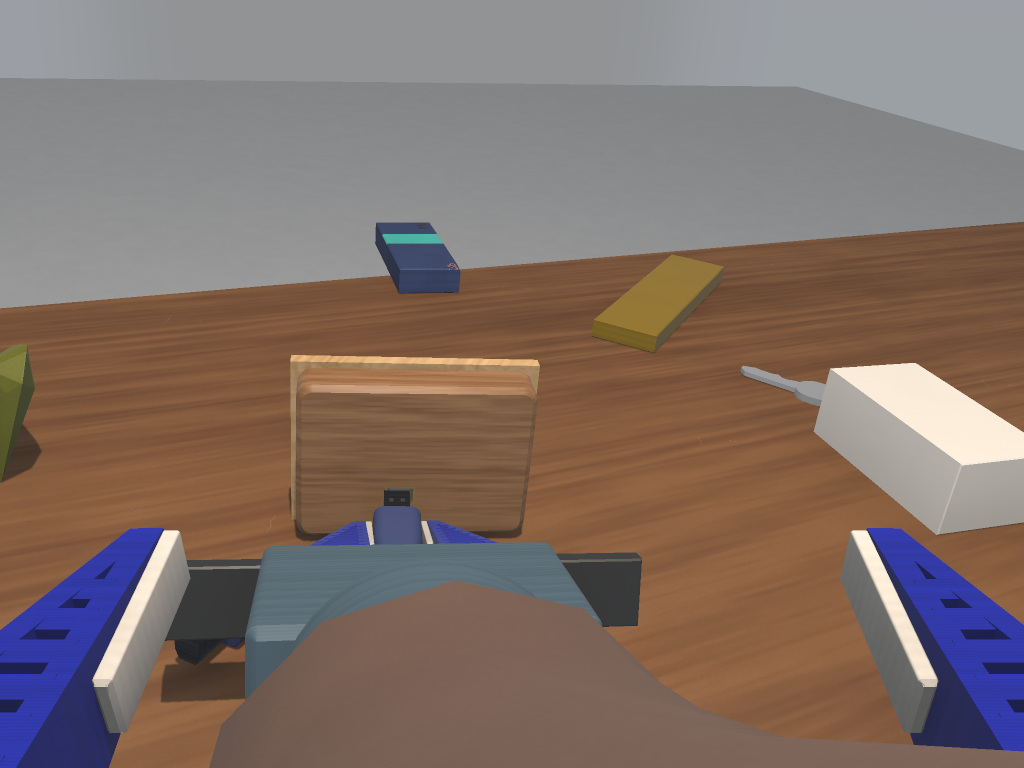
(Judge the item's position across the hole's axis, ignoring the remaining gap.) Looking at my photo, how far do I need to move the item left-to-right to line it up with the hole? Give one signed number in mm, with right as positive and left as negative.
+1.1 mm
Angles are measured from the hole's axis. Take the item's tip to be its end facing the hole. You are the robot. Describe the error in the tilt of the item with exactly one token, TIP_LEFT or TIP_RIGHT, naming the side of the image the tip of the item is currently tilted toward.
TIP_RIGHT
